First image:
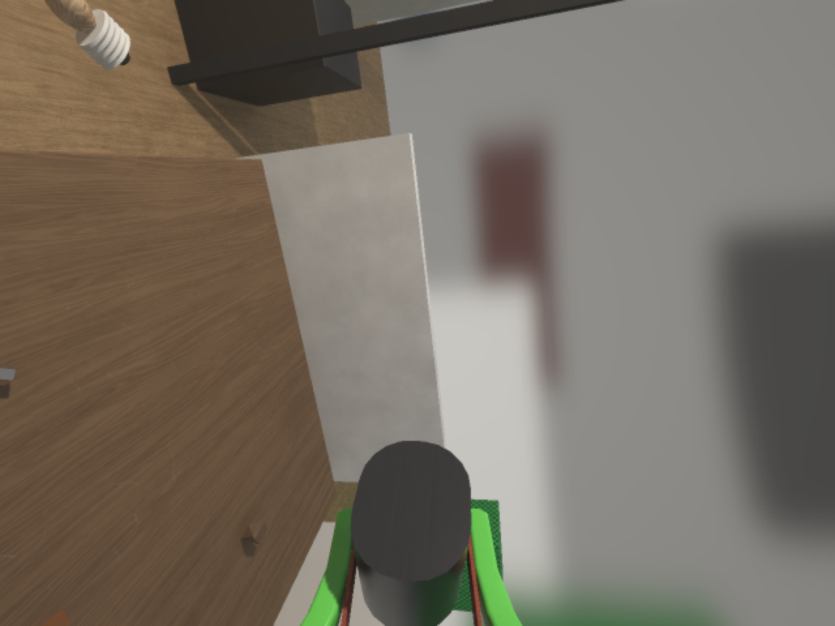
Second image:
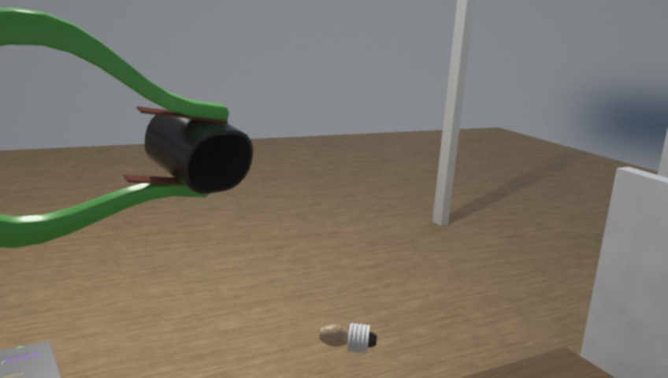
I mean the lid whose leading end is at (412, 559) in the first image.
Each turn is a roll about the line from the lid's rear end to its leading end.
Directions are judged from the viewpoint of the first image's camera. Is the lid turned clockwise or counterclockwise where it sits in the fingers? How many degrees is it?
6° clockwise
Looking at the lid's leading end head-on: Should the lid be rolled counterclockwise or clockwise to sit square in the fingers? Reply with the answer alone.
clockwise
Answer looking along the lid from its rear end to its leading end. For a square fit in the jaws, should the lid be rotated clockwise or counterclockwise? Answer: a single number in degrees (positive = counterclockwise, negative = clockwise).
6
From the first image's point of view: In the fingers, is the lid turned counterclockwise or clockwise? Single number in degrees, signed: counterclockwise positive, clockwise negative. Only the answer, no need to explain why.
-6
